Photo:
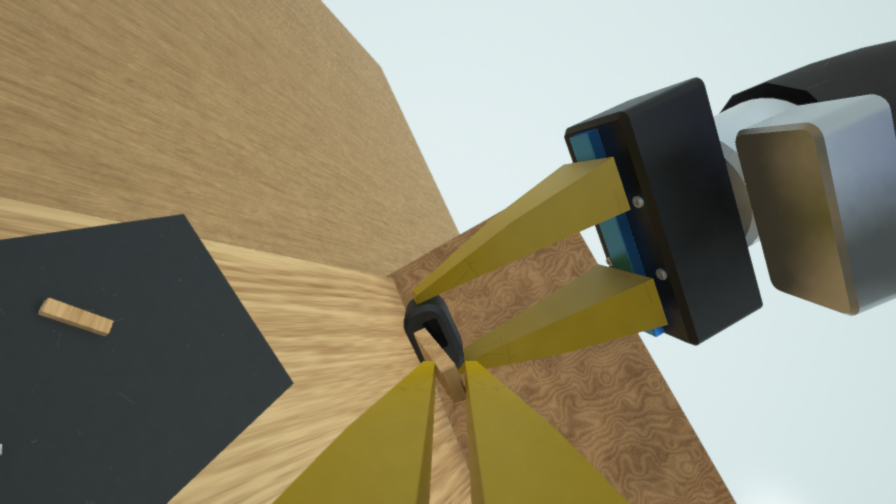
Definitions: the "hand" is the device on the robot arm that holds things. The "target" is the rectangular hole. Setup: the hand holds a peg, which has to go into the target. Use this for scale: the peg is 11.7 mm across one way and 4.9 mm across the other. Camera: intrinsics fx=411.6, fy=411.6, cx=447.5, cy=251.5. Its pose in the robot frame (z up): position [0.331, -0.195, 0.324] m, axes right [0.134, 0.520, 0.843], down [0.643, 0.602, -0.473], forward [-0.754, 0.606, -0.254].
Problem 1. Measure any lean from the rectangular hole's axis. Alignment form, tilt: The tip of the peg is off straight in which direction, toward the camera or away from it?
The tip is off straight by 9° away from the camera.

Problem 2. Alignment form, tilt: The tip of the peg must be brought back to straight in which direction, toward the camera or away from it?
The tip must be brought back 9° toward the camera.

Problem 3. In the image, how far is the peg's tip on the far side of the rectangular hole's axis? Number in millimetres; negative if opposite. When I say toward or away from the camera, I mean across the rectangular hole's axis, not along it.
+2

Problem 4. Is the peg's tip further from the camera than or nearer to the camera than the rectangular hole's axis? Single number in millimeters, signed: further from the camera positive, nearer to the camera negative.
+2

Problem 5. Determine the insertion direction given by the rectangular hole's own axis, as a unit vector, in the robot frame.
[-0.88, 0.44, -0.16]

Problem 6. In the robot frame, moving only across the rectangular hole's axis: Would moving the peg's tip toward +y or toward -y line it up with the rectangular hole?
+y

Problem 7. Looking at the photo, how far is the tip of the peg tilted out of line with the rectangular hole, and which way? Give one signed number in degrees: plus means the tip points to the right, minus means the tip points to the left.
-13°

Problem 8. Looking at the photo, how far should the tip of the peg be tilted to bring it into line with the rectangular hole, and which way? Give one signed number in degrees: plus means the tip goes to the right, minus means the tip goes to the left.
13°

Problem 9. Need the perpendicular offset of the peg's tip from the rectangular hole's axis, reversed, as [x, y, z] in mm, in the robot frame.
[-0.2, 1.2, 4.3]

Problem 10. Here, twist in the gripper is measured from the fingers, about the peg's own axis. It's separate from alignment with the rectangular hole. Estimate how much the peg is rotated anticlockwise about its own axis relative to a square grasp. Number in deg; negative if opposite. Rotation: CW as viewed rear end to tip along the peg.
+22

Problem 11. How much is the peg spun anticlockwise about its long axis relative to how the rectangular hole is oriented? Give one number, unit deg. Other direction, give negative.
-2

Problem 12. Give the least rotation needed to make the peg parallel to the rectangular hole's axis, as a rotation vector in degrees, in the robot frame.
[7, 15, 0]

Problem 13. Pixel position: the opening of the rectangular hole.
(435, 334)

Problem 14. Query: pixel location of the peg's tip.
(424, 343)

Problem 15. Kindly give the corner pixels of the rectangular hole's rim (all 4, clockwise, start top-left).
(421, 323), (436, 317), (449, 345), (434, 351)

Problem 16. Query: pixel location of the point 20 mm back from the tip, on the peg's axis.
(436, 360)

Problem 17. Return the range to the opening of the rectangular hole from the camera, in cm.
16.8 cm

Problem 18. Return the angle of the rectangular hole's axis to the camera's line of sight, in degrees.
24 degrees

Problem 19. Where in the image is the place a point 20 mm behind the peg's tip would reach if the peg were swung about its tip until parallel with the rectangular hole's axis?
(422, 369)

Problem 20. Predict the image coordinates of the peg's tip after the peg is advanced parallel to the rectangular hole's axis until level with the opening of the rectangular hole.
(424, 337)
